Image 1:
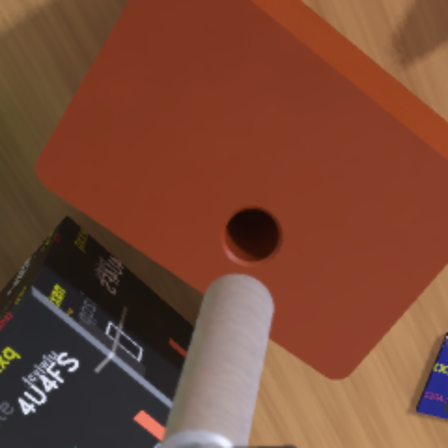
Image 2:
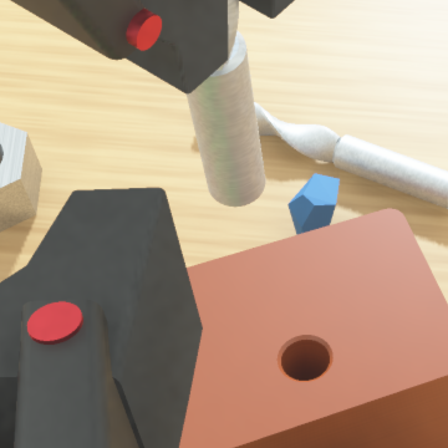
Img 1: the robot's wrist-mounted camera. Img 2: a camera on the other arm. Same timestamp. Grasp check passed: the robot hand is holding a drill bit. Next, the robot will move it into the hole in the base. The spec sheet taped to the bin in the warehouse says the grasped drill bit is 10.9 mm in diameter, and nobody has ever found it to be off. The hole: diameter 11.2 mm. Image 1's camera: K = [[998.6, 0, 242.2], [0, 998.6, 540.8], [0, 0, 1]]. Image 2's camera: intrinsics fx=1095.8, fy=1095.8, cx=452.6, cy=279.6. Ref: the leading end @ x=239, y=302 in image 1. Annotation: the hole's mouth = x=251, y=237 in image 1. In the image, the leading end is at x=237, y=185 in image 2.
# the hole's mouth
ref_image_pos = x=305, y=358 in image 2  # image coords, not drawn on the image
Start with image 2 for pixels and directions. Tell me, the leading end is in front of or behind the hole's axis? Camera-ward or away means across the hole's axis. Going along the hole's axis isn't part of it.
Behind
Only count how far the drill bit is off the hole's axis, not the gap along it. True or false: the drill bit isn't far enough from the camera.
False
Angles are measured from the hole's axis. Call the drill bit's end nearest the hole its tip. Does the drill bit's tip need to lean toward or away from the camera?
It needs to lean toward the camera.
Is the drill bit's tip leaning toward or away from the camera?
It's leaning away from the camera.
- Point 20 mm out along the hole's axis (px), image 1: x=249, y=275
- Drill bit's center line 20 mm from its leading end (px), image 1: x=221, y=375
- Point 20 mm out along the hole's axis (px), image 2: x=297, y=308
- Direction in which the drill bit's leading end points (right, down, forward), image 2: [-0.07, 0.46, 0.88]
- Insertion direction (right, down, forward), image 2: [-0.03, 0.59, 0.81]
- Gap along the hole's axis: 54.7 mm
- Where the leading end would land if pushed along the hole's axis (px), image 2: x=268, y=341
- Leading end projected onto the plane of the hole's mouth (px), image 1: x=247, y=188
